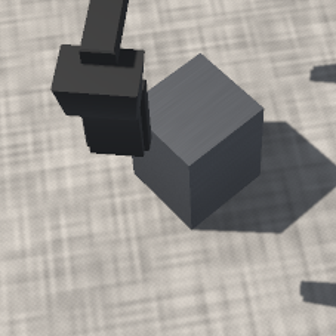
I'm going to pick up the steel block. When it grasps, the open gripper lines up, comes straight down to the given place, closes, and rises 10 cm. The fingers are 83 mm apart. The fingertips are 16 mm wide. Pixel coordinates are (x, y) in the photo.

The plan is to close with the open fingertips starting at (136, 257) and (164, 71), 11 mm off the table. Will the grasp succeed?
No.
